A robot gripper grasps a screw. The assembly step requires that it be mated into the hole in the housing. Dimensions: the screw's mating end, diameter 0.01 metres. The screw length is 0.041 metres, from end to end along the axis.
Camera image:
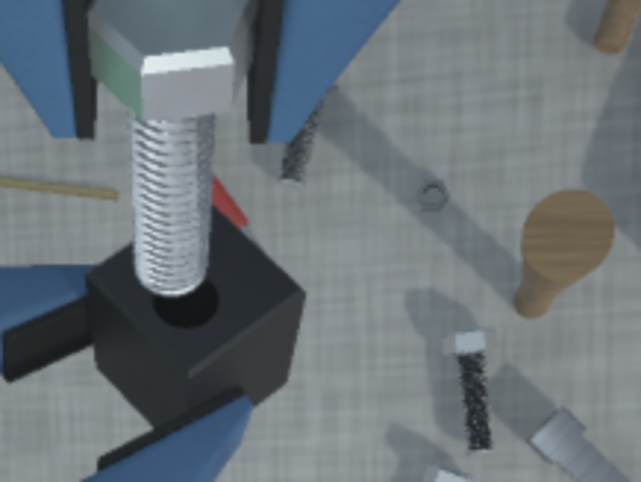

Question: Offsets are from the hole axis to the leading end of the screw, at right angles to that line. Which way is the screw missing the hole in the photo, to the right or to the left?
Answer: It's missing it to the left.

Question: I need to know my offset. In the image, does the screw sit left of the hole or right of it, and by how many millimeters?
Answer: Left of it, 2 mm

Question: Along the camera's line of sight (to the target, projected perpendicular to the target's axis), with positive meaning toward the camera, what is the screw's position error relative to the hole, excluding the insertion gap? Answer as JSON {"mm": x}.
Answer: {"mm": 10}
